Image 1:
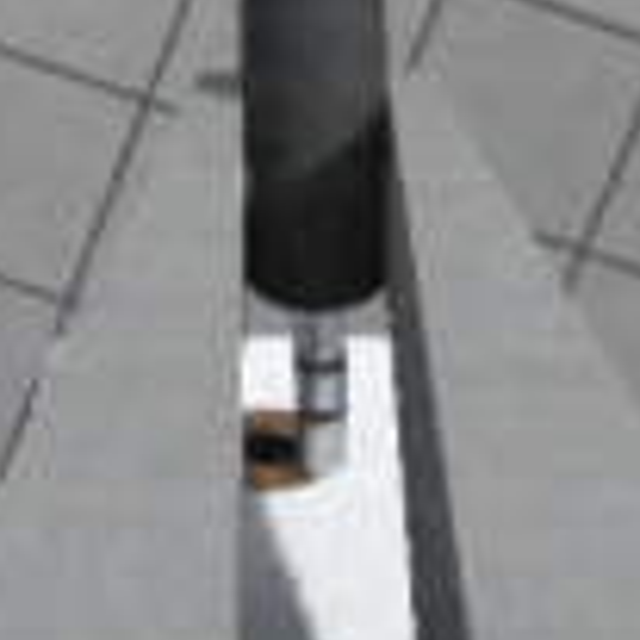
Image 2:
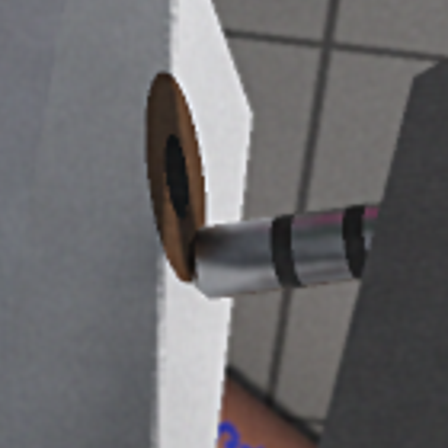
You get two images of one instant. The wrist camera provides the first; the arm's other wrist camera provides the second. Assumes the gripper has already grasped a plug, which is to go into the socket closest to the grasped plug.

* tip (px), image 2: (196, 264)
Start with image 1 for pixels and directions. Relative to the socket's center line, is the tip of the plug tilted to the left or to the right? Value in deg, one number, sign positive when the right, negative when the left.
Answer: +1
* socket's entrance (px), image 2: (176, 177)
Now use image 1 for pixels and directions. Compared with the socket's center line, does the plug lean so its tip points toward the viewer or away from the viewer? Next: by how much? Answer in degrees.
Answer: 2° away
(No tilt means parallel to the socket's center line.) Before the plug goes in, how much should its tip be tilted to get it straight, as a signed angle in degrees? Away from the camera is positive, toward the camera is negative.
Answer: -2°
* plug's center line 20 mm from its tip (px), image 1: (315, 189)
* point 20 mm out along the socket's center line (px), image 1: (266, 172)
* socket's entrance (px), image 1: (266, 449)
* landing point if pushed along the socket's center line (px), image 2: (192, 264)
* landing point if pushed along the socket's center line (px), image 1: (321, 468)
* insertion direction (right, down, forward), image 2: [-0.98, 0.15, 0.10]
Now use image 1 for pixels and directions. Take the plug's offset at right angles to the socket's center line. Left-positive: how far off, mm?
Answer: -4 mm
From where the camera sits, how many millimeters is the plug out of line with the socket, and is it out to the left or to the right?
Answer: 4 mm, to the right
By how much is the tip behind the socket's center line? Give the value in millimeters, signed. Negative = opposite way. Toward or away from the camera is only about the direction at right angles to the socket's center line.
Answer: -2
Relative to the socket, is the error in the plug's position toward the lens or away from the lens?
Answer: Toward the lens
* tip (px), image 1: (321, 466)
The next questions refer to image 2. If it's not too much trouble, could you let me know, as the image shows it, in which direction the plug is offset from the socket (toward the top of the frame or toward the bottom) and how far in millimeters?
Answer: Toward the bottom of the frame, 4 mm
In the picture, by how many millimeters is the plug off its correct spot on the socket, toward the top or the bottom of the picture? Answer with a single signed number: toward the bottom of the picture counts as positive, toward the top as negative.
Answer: +4 mm
